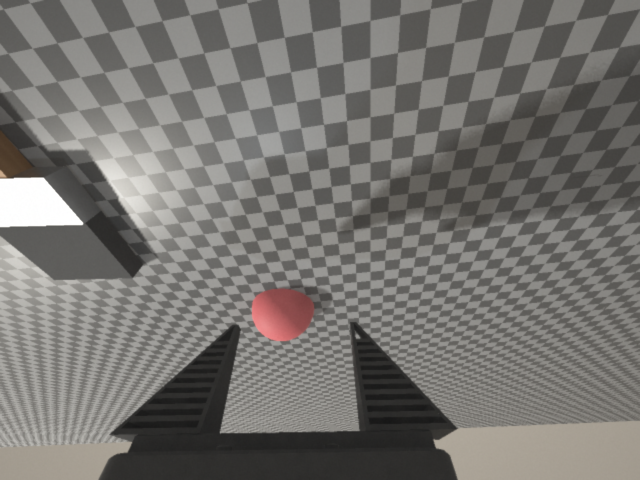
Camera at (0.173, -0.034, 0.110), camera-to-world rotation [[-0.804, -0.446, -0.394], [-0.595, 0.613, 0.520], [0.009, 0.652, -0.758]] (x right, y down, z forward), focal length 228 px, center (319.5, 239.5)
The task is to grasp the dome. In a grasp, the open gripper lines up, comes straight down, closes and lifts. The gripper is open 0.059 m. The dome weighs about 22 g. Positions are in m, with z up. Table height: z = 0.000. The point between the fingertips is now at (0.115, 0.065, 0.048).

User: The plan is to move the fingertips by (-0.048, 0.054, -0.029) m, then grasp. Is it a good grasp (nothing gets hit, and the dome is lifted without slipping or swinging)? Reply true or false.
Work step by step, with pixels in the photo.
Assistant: Open fingertips: (275, 338) and (346, 336)
Their height above the table: 0.019 m
Way in: a finger hits the dome at (274, 339).
Answer: false

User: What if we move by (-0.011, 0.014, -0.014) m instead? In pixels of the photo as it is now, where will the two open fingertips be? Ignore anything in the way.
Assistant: (252, 319) and (345, 317)

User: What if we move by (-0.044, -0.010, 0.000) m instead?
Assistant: (316, 341) and (416, 339)
